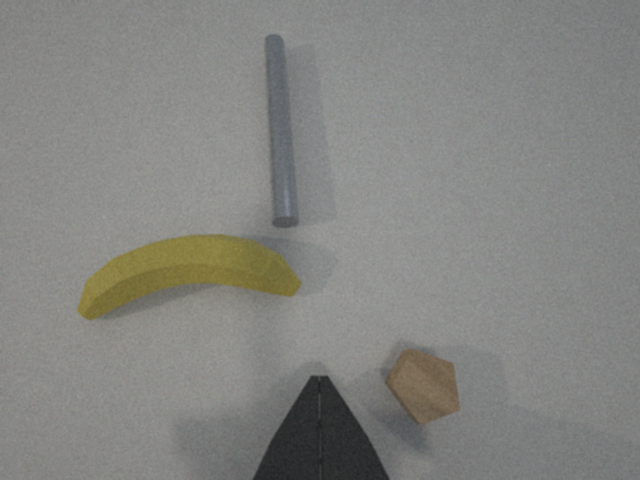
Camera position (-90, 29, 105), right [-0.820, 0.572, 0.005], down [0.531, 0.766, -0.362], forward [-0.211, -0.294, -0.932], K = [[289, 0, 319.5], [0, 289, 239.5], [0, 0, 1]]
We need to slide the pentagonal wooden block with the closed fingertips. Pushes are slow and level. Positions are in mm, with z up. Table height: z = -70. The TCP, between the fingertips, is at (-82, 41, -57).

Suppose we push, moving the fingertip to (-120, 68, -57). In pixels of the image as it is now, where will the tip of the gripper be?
(410, 384)

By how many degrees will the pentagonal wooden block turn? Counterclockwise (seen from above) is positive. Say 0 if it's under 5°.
0

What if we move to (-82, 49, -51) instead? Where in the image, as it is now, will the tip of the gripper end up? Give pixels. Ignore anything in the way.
(328, 398)

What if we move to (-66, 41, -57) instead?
(292, 404)

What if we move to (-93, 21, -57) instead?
(314, 334)
